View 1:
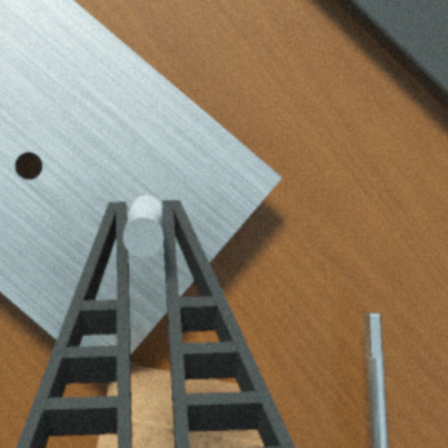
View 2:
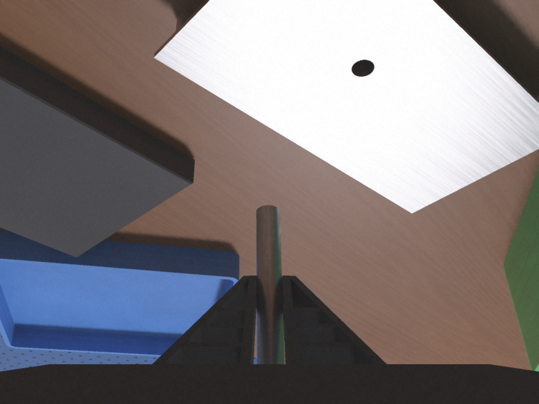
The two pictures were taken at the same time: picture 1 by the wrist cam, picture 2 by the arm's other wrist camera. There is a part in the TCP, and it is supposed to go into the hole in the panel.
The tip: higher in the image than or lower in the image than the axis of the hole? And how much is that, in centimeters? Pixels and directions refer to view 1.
0.53 cm lower
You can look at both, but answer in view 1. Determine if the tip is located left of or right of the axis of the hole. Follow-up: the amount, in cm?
2.76 cm right
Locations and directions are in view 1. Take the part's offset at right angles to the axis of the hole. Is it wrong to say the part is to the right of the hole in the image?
No
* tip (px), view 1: (146,210)
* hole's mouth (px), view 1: (28,166)
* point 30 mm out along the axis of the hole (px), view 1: (6,172)
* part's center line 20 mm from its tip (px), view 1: (145,223)
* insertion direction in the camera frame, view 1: [0.03, -0.01, 1.00]
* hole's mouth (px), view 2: (362,68)
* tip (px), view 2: (268,211)
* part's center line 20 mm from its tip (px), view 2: (269,294)
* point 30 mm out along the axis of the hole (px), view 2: (375,151)
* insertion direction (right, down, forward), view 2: [-0.02, -0.82, 0.57]
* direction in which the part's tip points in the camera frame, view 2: [-0.02, -0.82, 0.57]
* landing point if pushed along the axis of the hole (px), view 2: (265,51)
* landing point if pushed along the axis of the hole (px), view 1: (149,189)
